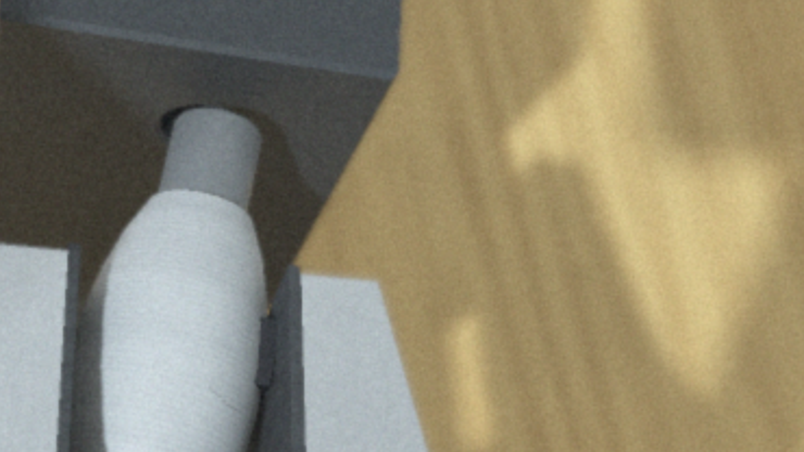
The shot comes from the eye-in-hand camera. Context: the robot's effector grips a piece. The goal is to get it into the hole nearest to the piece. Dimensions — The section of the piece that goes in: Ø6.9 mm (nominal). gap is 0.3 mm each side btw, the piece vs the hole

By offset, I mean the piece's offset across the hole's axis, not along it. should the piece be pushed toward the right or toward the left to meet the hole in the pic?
toward the left

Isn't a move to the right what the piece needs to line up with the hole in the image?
No

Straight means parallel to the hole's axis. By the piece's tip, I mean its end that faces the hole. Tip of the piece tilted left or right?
Right

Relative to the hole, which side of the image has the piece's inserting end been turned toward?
Right

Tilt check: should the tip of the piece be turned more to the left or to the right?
left

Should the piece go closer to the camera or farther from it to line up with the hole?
Farther

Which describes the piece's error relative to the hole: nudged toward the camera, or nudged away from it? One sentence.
It's nudged toward the camera.

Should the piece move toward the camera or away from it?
away

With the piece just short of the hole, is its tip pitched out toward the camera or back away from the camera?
Out toward the camera
